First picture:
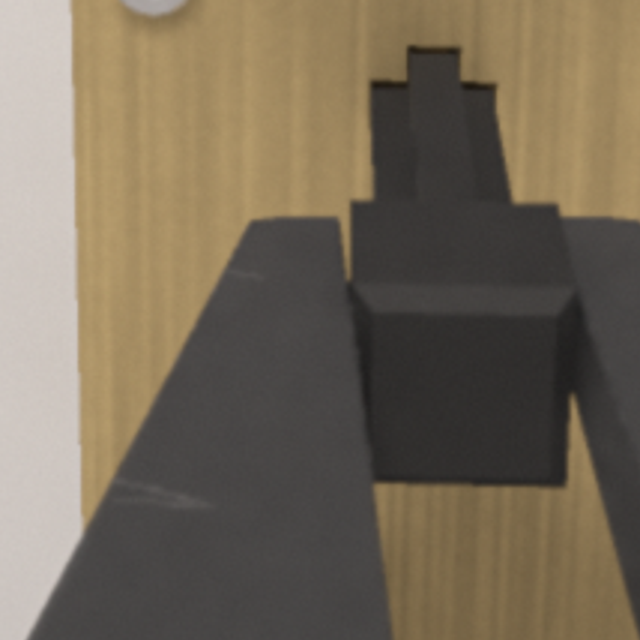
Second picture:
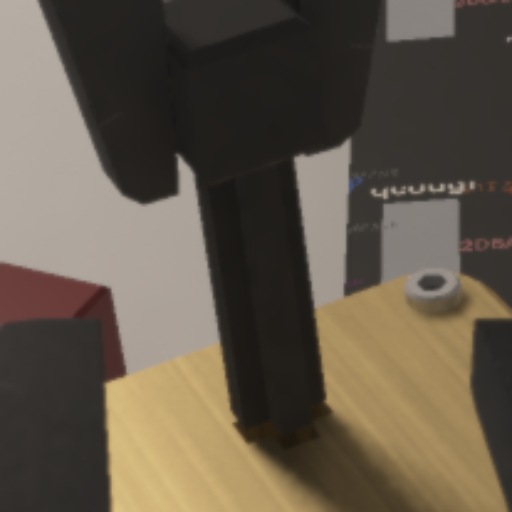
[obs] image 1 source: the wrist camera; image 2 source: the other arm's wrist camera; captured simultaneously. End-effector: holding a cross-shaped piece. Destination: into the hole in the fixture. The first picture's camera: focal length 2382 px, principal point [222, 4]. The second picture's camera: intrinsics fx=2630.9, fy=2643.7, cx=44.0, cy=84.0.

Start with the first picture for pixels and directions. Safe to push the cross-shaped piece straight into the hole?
Yes. It's lined up and straight, so slide it straight in.
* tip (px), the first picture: [431, 110]
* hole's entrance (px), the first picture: [432, 106]
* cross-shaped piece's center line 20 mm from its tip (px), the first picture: [445, 240]
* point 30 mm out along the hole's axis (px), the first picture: [452, 312]
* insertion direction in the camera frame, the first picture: [0.05, -0.31, 0.95]
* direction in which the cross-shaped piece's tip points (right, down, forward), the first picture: [0.04, -0.31, 0.95]
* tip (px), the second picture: [278, 405]
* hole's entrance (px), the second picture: [282, 417]
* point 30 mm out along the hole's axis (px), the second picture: [237, 116]
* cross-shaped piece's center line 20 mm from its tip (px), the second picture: [250, 208]
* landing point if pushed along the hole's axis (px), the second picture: [280, 417]
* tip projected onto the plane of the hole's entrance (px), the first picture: [430, 103]
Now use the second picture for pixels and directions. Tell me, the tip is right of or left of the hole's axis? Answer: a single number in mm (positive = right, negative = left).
-0.2
